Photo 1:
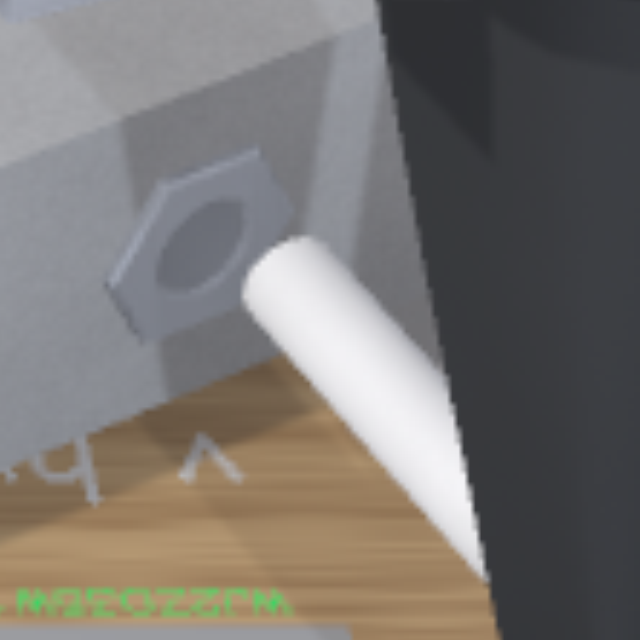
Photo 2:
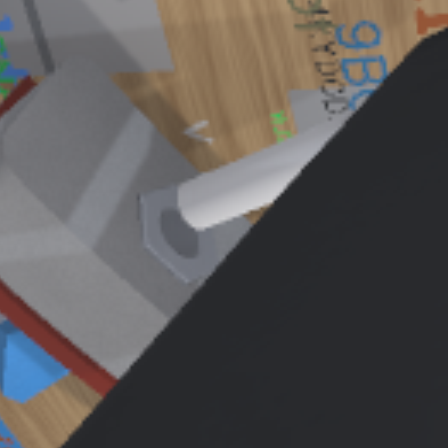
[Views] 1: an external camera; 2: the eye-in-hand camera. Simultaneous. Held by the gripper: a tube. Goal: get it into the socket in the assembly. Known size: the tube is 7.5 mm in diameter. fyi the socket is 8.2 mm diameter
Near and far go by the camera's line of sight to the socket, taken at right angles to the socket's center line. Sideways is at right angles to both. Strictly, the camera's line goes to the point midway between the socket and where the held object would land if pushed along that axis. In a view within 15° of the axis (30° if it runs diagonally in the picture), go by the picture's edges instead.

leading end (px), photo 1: x=287, y=278
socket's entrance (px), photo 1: x=204, y=249
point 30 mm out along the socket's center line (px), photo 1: x=471, y=481
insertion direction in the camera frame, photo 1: [-0.52, -0.50, 0.69]
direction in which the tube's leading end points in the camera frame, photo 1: [-0.39, -0.53, 0.75]
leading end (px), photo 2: x=193, y=205
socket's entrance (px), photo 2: x=181, y=231
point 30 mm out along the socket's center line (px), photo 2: x=321, y=147
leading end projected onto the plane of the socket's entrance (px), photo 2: x=168, y=221
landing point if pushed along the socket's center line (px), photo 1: x=235, y=233
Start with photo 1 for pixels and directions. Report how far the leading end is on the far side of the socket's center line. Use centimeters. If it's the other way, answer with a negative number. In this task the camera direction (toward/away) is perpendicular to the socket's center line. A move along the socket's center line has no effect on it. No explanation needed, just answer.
0.16
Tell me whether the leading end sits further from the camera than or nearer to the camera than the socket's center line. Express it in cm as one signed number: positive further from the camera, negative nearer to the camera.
0.16
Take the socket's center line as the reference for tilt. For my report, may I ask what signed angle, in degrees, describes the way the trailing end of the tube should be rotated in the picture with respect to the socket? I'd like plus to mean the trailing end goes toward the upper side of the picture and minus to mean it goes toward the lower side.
+6.2°
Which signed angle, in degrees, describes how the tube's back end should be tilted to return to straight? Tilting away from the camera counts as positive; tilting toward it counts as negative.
+5.5°
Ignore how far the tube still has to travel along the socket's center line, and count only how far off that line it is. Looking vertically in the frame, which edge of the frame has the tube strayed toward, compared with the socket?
The top edge
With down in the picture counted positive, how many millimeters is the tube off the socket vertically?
-2.4 mm
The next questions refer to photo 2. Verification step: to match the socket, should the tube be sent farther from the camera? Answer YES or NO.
YES
